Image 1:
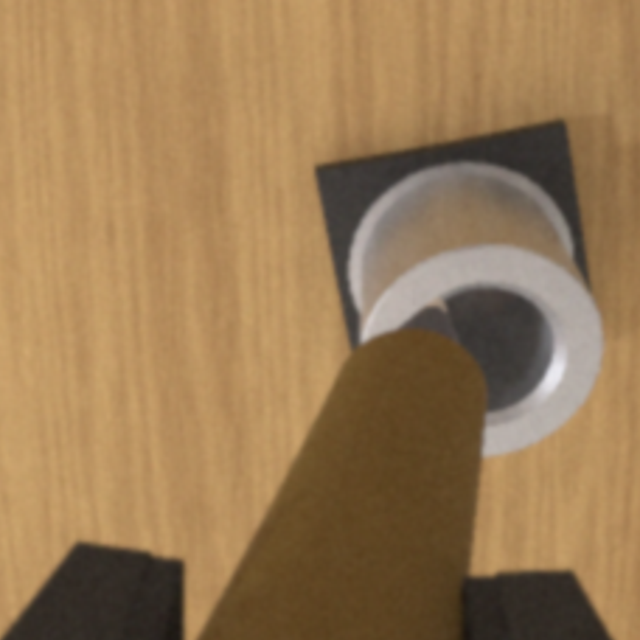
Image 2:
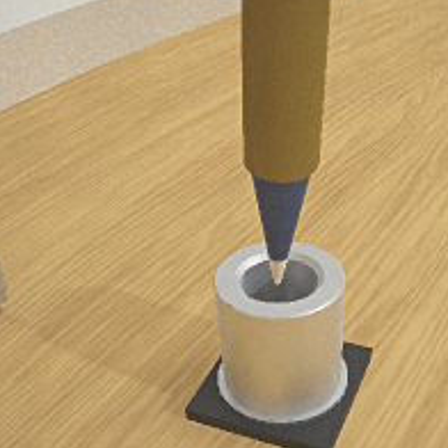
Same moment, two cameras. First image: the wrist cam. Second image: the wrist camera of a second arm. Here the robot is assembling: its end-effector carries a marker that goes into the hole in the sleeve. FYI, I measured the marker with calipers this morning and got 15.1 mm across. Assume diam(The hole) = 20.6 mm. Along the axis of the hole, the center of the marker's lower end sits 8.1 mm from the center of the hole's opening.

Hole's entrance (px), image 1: (483, 357)
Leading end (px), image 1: (437, 303)
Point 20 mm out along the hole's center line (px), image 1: (500, 424)
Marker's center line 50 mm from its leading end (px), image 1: (392, 459)
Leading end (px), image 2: (277, 282)
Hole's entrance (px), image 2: (279, 275)
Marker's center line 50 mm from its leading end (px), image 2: (283, 92)
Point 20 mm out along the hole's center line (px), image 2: (276, 208)
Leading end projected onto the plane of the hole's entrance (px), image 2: (278, 309)
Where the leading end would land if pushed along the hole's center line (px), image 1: (433, 280)
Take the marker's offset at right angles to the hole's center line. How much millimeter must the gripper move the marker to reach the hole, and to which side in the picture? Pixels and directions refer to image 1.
4.6 mm to the right
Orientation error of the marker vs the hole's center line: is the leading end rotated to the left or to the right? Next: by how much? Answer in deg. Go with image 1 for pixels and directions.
Right, 6.4°
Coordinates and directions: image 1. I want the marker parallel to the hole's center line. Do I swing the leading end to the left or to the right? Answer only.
Left
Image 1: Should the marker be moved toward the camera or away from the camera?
away from the camera
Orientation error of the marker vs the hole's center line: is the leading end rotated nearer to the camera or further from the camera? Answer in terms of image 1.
Further
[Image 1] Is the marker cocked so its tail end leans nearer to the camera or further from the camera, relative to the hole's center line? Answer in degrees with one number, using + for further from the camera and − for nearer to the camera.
-8.2
